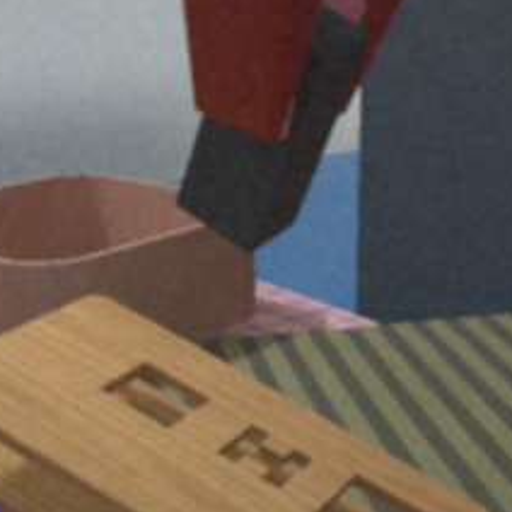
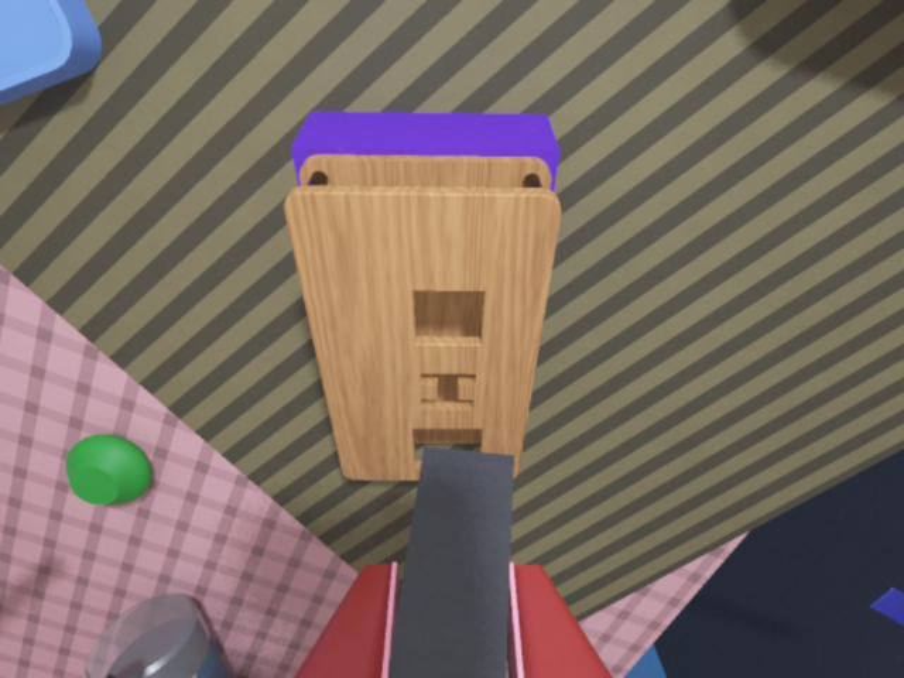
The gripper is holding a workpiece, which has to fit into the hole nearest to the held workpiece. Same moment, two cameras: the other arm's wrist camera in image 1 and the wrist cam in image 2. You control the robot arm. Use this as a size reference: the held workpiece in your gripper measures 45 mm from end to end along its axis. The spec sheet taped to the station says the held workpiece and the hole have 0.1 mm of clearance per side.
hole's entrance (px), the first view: (157, 393)
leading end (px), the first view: (235, 214)
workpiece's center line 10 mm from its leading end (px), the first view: (250, 175)
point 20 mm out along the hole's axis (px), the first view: (174, 323)
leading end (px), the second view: (468, 471)
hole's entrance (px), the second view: (448, 319)
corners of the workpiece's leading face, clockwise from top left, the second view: (423, 446), (514, 455), (507, 494), (427, 486)
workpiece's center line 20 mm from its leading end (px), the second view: (459, 558)
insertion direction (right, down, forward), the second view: [0.00, -0.67, 0.74]
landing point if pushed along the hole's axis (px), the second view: (464, 333)
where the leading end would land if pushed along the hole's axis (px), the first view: (186, 397)
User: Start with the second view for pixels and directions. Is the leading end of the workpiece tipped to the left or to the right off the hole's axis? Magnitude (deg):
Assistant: right, 6.2°
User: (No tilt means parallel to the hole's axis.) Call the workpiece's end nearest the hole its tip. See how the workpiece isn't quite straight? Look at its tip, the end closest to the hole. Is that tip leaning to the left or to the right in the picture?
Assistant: Right
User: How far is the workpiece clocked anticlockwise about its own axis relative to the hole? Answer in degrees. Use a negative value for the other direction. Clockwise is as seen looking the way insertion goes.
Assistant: 0.7
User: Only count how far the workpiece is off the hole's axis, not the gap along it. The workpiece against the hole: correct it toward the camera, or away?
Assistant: toward the camera
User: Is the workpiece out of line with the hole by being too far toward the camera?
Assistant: No
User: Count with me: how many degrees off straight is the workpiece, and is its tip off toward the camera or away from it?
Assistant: 7.4 degrees, toward the camera.
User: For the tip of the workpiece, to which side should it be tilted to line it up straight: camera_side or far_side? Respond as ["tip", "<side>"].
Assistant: ["tip", "far_side"]
